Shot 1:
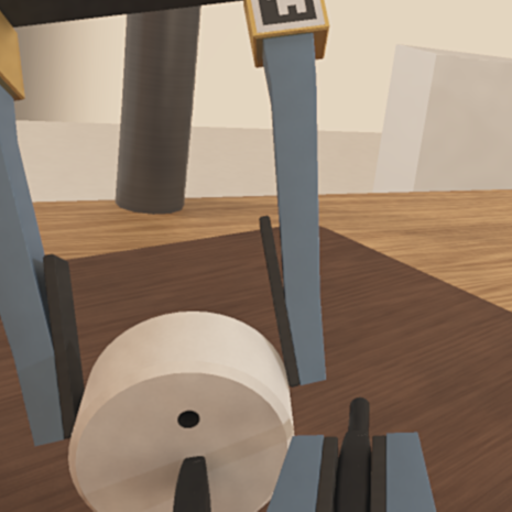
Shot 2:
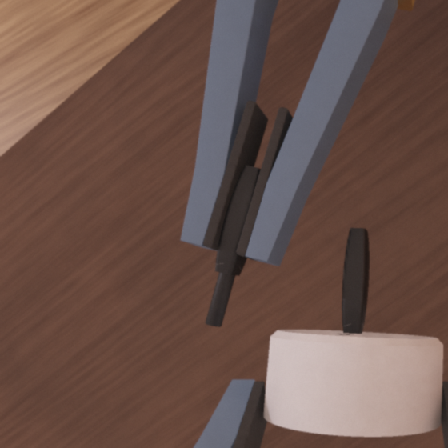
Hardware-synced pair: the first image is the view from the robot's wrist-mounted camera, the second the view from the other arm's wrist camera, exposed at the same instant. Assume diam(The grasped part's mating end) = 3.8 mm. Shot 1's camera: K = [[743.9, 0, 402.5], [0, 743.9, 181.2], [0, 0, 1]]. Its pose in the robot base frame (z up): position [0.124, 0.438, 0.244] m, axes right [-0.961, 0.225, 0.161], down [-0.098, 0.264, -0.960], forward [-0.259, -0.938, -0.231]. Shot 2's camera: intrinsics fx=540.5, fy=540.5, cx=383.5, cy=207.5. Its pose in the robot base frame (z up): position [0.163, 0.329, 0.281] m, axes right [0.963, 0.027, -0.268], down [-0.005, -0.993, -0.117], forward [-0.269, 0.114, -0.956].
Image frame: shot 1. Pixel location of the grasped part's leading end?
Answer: [359, 405]
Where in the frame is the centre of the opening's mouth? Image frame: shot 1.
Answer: [188, 419]
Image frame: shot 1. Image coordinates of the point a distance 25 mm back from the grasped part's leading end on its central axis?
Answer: [354, 500]
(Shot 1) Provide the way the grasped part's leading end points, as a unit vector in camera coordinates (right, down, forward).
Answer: [-0.02, -0.31, 0.95]
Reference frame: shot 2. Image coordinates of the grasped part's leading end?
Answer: [213, 325]
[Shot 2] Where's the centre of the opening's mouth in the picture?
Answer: [345, 334]
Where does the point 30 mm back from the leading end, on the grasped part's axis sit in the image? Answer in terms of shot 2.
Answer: [248, 199]
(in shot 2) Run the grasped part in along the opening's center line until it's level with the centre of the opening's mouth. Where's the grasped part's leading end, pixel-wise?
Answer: [212, 327]
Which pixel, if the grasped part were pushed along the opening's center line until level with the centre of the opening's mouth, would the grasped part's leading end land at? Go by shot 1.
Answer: [359, 403]
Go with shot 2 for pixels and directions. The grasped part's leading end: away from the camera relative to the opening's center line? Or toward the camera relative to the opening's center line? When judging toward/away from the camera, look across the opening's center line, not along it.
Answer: Away
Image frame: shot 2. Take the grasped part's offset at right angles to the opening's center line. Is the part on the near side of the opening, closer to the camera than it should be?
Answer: No
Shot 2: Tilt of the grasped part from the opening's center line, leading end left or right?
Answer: Left
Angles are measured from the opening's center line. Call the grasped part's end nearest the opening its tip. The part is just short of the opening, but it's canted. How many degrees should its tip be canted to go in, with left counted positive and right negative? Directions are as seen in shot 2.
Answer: -10°
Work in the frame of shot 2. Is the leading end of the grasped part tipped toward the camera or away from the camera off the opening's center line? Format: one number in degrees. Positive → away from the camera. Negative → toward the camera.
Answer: 6
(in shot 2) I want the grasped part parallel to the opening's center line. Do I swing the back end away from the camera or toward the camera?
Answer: Away
